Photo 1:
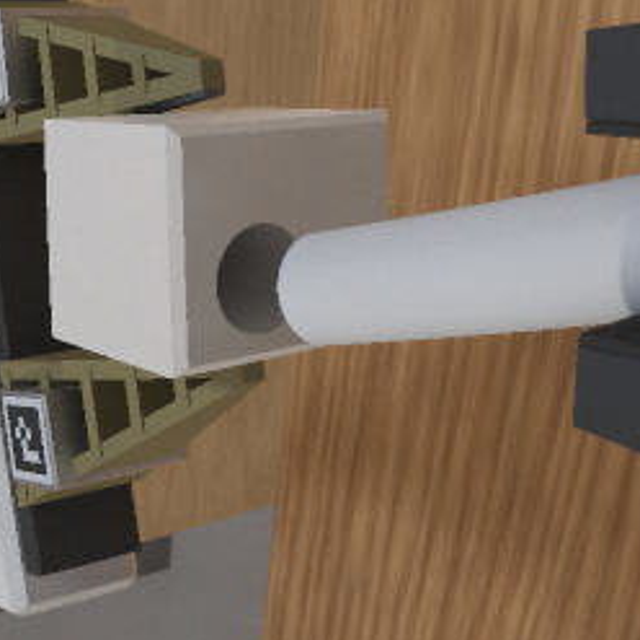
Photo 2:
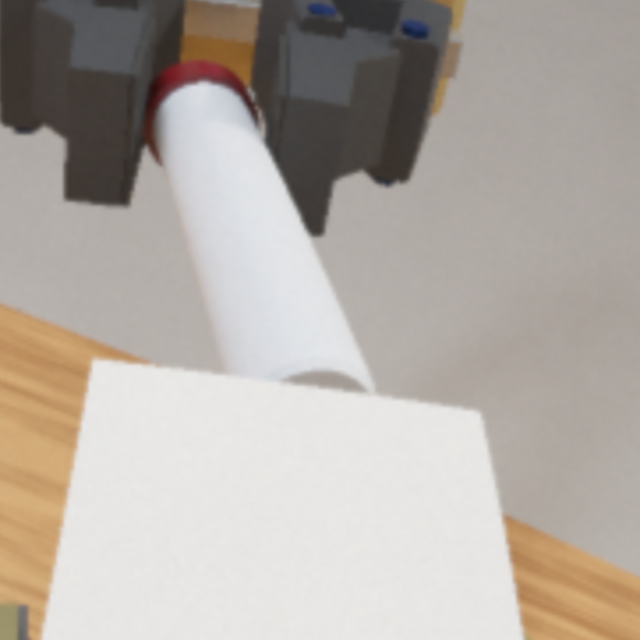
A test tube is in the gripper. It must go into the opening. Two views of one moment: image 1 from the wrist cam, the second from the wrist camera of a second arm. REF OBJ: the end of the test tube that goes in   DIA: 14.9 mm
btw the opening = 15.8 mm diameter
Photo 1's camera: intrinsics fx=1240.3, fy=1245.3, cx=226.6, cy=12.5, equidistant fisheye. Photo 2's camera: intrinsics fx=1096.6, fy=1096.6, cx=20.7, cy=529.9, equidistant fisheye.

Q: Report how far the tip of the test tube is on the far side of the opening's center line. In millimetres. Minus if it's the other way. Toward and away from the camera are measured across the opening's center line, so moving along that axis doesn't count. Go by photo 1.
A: 0.1
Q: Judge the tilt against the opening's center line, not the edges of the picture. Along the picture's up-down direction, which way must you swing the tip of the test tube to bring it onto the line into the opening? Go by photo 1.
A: Upward
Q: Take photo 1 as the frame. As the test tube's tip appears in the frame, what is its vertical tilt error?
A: Tip tilted down
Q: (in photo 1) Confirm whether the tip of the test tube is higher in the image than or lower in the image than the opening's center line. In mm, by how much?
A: 0.0 mm
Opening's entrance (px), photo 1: (261, 279)
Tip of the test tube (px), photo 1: (317, 289)
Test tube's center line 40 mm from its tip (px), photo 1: (555, 259)
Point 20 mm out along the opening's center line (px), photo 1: (360, 297)
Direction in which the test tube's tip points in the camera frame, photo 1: [-0.60, 0.24, 0.77]
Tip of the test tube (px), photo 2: (310, 420)
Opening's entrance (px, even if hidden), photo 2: (314, 497)
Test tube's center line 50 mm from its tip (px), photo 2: (223, 183)
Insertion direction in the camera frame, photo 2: [-0.16, 0.73, -0.67]
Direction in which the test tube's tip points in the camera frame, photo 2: [0.04, 0.73, -0.68]
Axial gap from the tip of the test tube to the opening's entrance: 11.5 mm
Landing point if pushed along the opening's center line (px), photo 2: (314, 498)
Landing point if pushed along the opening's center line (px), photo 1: (262, 278)
